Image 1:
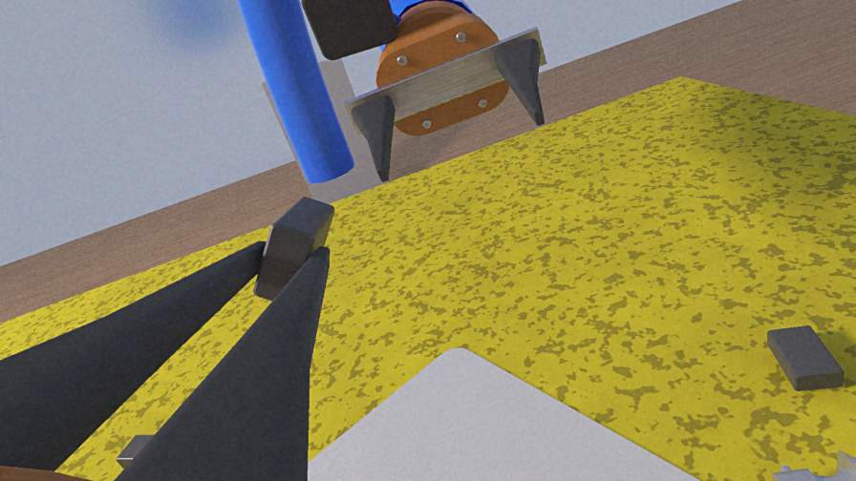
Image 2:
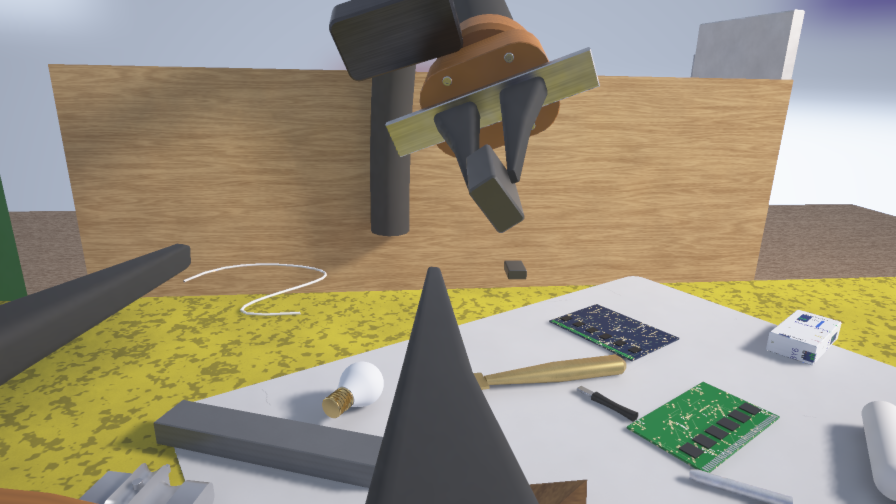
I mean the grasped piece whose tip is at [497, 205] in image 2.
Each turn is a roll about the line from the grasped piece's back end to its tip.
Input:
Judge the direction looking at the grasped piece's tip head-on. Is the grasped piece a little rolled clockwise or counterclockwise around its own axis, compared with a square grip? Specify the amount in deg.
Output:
14° counterclockwise
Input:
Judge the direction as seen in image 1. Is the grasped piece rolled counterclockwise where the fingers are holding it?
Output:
no
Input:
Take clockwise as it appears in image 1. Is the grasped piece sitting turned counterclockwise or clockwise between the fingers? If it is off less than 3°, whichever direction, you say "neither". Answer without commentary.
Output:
clockwise
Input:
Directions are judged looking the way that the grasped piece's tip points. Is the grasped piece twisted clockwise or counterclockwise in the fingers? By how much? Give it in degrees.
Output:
14° clockwise
